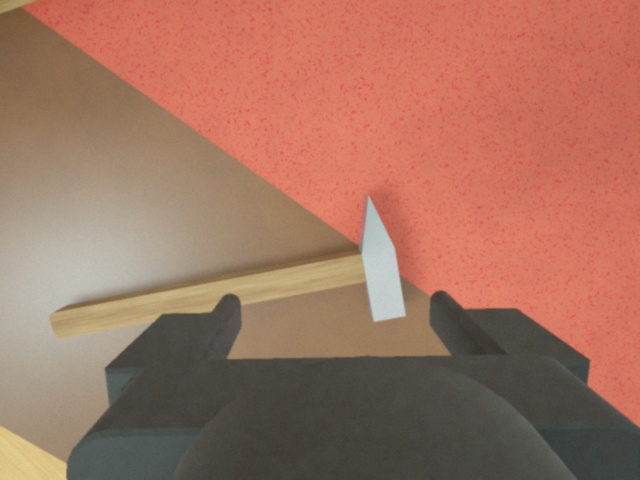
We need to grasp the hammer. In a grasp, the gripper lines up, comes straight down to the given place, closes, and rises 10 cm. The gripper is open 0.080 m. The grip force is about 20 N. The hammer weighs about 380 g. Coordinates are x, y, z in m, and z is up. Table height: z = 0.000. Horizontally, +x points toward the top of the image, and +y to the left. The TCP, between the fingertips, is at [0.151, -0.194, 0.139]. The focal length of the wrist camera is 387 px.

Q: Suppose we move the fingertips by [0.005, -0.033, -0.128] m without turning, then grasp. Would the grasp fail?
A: No.

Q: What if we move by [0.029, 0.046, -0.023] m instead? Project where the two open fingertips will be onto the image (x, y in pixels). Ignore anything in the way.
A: [150, 236] and [319, 234]
